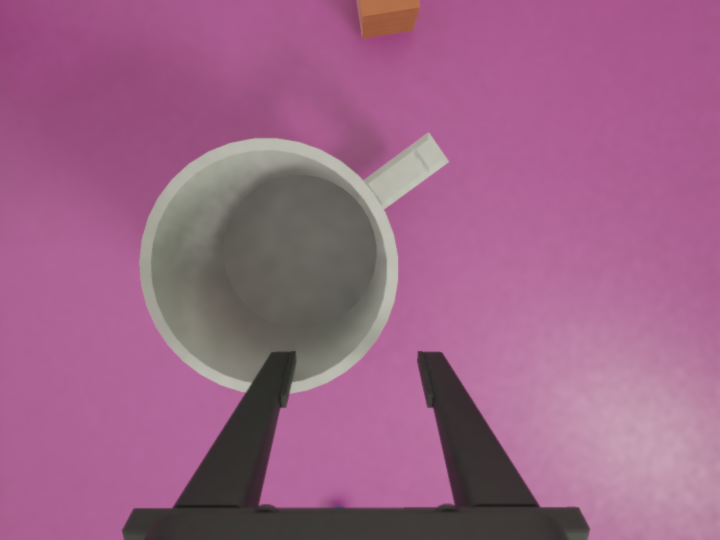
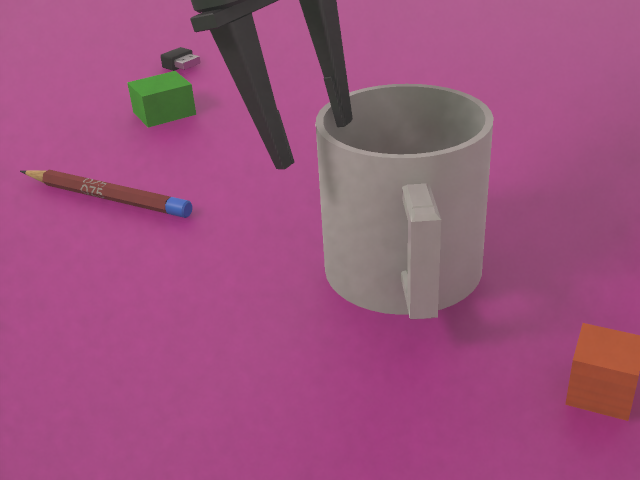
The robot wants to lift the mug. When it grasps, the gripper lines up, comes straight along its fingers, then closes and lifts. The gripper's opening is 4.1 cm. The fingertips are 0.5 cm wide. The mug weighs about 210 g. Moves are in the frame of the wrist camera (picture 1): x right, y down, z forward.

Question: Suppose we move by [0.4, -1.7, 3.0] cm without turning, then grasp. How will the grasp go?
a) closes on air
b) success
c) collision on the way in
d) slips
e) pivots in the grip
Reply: b
